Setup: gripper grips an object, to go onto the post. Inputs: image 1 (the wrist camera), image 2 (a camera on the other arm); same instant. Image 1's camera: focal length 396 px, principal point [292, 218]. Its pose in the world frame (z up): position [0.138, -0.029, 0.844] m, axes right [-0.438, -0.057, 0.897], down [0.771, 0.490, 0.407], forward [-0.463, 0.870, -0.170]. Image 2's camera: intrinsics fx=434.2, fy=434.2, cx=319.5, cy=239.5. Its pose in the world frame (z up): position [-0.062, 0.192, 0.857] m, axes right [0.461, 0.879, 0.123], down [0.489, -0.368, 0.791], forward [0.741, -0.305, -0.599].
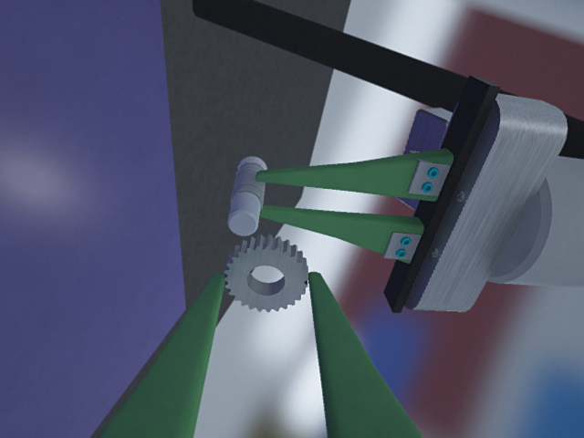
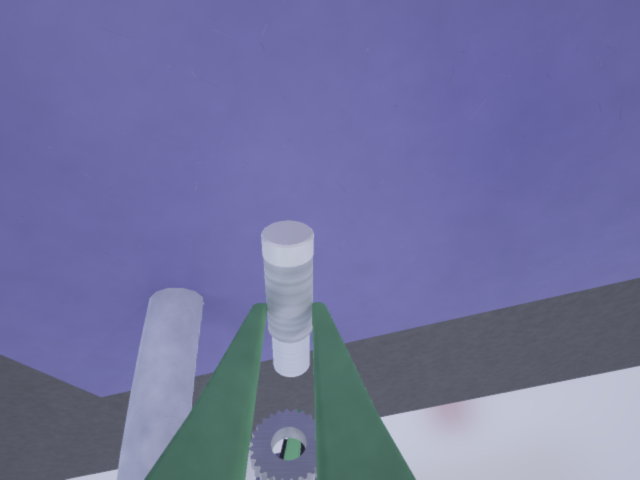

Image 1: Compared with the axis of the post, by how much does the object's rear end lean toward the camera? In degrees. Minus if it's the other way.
1.0
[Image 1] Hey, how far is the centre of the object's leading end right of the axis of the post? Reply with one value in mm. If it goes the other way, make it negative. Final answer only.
11.7
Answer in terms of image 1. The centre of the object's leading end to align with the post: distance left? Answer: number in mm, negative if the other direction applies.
11.7
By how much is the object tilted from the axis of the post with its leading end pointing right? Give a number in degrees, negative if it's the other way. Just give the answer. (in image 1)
2.0
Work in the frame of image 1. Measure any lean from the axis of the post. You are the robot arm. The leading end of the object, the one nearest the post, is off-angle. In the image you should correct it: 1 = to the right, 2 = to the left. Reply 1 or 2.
2
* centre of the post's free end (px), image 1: [242, 224]
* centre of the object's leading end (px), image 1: [267, 268]
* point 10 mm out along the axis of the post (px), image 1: [240, 237]
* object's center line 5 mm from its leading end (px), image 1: [266, 277]
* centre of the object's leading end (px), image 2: [288, 443]
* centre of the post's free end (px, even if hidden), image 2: [291, 364]
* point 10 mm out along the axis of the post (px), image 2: [292, 383]
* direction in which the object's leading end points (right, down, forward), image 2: [0.03, -0.84, -0.55]
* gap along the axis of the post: 28.6 mm
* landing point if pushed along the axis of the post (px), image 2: [286, 391]
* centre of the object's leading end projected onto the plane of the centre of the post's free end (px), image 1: [270, 225]
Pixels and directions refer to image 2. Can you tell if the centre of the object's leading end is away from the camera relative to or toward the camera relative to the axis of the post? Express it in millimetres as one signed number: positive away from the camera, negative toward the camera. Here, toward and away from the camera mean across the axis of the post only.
-11.6
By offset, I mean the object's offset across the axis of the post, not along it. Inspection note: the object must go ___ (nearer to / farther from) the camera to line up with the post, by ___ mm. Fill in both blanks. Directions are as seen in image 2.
Farther from, 11.6 mm
